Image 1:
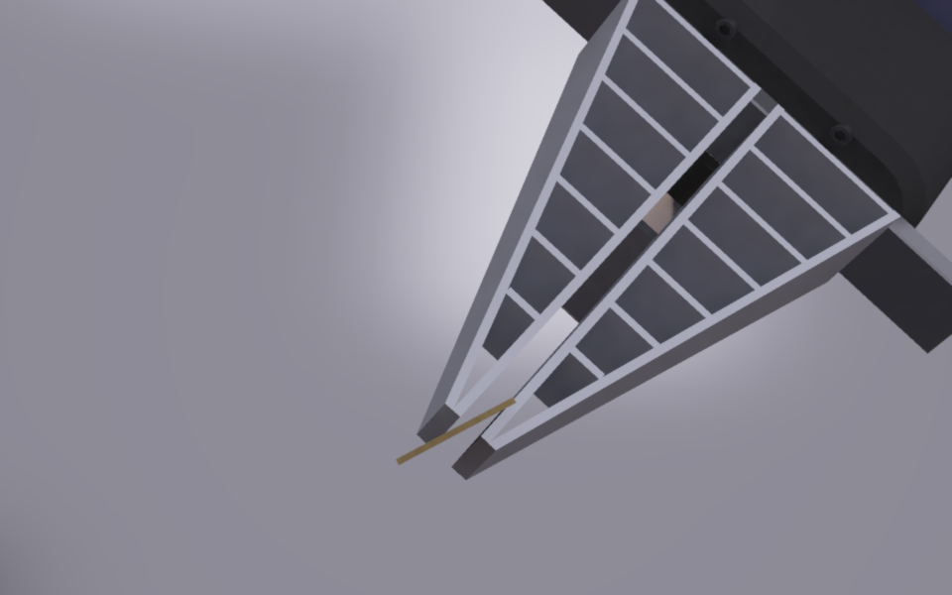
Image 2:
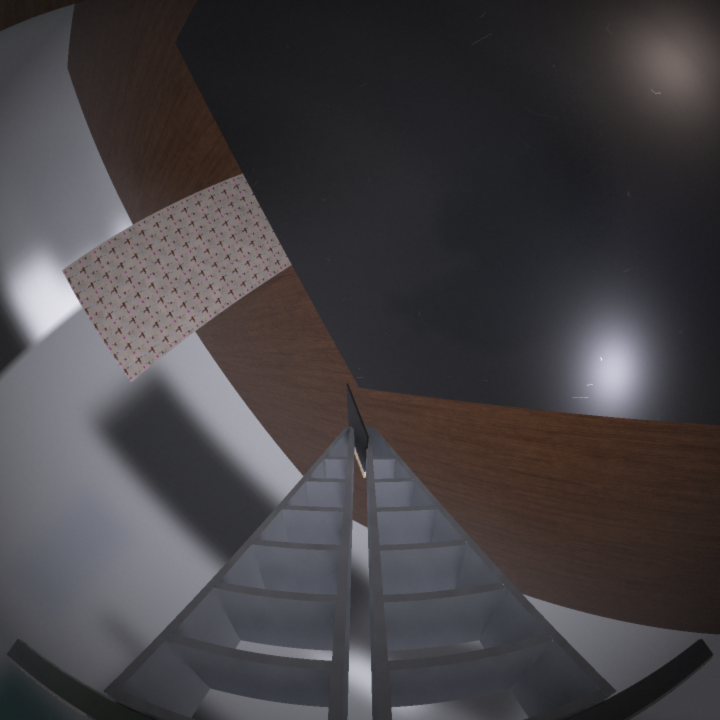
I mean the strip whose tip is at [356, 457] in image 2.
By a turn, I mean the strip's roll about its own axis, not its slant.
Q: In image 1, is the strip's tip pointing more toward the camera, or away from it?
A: toward
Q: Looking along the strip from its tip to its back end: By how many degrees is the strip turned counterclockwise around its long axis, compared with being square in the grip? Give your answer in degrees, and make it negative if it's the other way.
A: -19
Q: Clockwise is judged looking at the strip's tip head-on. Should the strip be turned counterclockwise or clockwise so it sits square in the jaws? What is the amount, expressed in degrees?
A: 19° counterclockwise
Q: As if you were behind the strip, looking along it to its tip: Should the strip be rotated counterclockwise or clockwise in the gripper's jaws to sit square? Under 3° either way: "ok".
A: clockwise
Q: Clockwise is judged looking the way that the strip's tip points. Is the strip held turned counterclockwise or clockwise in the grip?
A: counterclockwise
